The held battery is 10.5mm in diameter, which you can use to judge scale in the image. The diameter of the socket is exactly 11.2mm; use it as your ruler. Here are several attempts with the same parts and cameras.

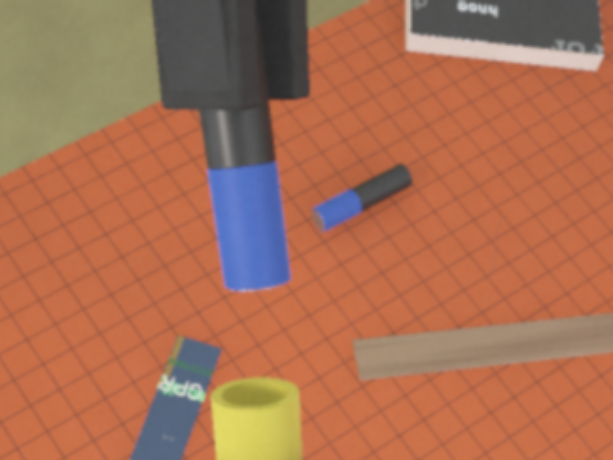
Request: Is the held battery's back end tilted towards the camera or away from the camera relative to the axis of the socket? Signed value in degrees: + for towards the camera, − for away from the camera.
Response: -5
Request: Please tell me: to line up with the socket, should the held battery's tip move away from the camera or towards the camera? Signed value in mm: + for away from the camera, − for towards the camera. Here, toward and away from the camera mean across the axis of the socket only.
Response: -0.4
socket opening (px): (255, 393)
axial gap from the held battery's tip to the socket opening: 18.1 mm

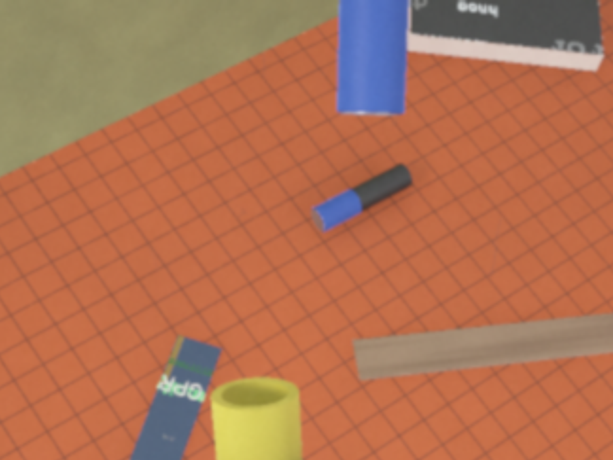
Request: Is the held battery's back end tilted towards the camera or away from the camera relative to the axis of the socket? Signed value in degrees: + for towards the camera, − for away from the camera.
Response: -7
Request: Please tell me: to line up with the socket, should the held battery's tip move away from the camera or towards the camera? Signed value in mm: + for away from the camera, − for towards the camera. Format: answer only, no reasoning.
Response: -9.6
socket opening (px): (255, 393)
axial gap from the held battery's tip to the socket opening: 41.8 mm

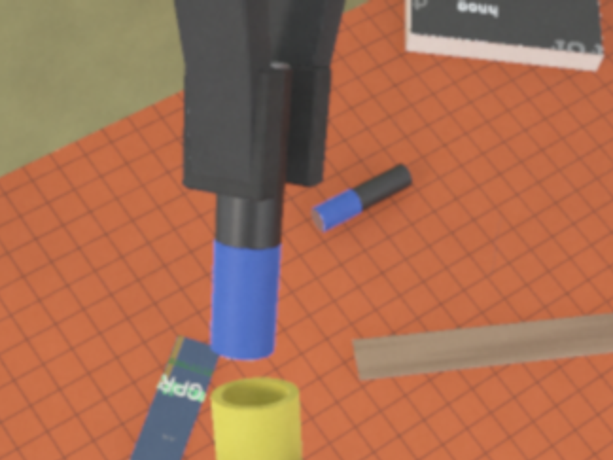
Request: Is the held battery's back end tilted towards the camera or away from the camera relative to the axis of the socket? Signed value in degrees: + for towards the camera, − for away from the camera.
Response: 1
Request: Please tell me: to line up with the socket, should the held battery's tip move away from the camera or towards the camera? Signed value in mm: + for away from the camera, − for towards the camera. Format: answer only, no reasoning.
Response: -3.2
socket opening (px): (255, 393)
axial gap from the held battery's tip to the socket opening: 6.5 mm

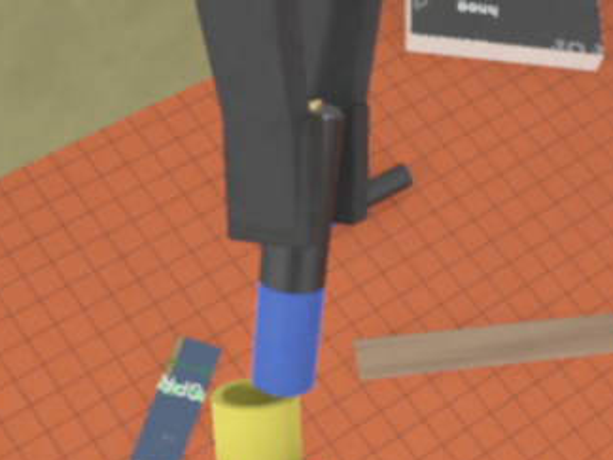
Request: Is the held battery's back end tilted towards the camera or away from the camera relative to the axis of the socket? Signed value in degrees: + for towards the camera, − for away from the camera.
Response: 8
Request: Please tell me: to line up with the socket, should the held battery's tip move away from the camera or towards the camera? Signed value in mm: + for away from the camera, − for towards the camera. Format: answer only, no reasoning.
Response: -1.5
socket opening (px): (255, 393)
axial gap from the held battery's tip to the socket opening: 1.0 mm

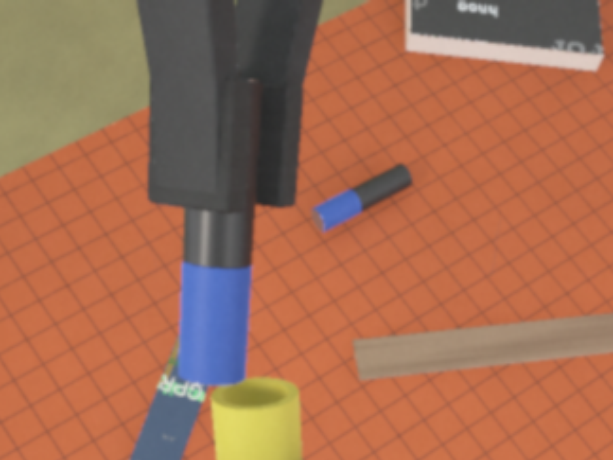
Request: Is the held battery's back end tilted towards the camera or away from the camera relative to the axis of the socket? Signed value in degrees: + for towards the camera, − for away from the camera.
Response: -4
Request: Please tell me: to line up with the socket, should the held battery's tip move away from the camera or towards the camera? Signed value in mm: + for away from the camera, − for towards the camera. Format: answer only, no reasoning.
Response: 4.2
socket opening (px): (255, 393)
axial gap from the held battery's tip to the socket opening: 4.8 mm

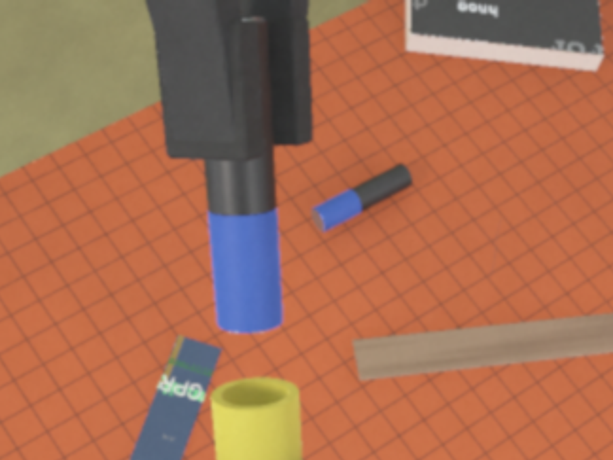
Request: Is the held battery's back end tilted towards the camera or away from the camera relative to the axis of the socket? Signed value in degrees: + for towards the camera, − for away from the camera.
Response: 0
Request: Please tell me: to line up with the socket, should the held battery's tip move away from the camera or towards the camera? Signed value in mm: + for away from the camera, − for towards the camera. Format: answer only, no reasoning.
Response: 0.0
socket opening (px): (255, 393)
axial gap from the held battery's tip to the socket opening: 11.8 mm
